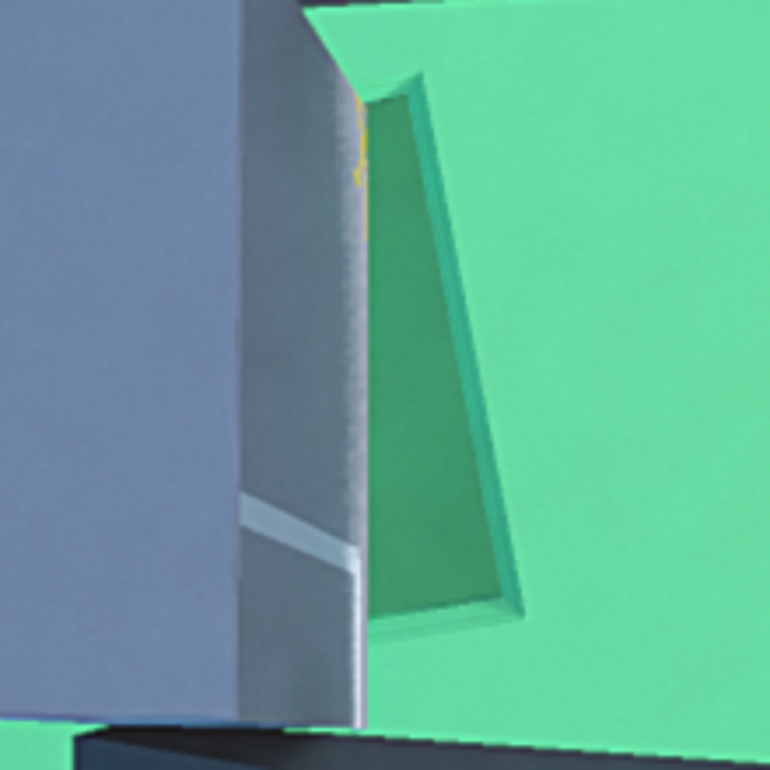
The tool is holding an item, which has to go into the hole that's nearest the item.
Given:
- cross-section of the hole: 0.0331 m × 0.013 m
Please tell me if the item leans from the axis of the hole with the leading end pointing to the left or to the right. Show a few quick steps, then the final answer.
Leading end at [252, 414]
30 mm back along its center line: [126, 333]
If it were straight, that would be at [147, 473]
The difference has a component of 23.8 px to the left
At about 23.29 px/mm, that's 23.8 / 23.29 = 1.0 mm
Its tail end leans asin(1.0 / 30) = 2° that way, so its leading end points to the right
Answer: Right

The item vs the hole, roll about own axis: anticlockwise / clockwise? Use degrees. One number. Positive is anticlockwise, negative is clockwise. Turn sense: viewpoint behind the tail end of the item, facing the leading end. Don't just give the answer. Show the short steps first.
Across its leading end, its midline runs from [249, 727] to [254, 113]
Matched to the hole, that would run from [300, 724] to [206, 119]
So it's rolled about 9° clockwise
Answer: -9

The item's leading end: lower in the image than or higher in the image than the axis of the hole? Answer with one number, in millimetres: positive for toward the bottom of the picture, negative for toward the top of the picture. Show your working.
Leading end at [252, 414], hole at [353, 364]
Gap along the axis ≈ 35.5 mm
Pushed straight in, it lands at [333, 368]
Its miss has a component of 4.3 px toward the bottom of the picture
Scale that way ≈ 15.5 px/mm
Offset = 4.3 / 15.5 = 0.3 mm
Answer: 0.3

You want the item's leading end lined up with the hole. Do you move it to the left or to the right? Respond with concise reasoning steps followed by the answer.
Leading end at [252, 414], hole at [353, 364]
Gap along the axis ≈ 35.5 mm
Pushed straight in, it lands at [333, 368]
Its miss has a component of 20.9 px to the left
Scale that way ≈ 15.43 px/mm
Offset = 20.9 / 15.43 = 1.4 mm
Answer: Right

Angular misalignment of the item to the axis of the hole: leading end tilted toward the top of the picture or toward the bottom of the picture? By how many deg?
Down, 11 degrees

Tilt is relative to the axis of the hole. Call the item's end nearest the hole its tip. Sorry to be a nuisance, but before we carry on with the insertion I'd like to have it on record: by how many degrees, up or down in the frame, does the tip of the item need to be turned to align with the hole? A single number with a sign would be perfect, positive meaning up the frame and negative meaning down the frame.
+11°

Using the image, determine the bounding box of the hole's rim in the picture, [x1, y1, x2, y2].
[208, 93, 501, 634]

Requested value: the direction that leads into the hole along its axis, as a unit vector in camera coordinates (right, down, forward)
[0.17, -0.01, 0.98]

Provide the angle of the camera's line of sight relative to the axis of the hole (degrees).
7 degrees

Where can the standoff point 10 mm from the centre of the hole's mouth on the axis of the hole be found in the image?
[335, 375]

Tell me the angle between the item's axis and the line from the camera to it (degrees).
12 degrees

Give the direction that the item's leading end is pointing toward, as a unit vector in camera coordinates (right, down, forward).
[0.20, 0.19, 0.96]

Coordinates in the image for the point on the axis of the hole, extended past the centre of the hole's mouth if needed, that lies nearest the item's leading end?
[277, 409]
